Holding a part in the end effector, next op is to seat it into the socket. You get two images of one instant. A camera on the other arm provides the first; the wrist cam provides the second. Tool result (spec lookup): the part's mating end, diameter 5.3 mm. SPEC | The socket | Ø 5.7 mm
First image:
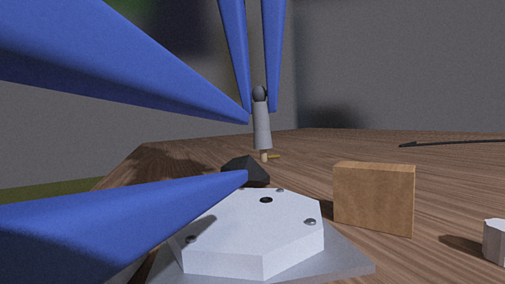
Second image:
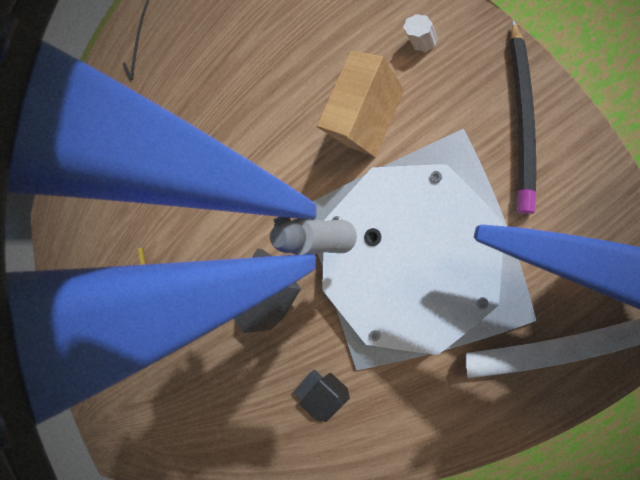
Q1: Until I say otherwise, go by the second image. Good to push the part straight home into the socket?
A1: Yes. It's lined up and straight, so guide it straight in.
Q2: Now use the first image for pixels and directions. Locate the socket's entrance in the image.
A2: (266, 198)
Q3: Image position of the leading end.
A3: (263, 161)
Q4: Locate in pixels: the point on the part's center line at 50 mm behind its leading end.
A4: (258, 90)
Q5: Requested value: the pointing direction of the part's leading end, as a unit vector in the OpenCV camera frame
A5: [0.08, 0.99, 0.13]
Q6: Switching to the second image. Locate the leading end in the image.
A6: (350, 236)
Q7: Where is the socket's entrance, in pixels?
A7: (372, 237)
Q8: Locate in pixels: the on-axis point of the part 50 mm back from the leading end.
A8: (282, 237)
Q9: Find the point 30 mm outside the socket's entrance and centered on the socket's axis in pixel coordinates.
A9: (348, 236)
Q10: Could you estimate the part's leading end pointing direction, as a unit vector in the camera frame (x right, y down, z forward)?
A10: [0.50, -0.01, 0.87]
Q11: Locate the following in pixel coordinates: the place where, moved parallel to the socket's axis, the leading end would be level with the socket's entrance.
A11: (372, 237)
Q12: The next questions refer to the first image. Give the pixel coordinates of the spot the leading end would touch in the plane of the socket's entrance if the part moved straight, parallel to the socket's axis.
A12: (266, 198)
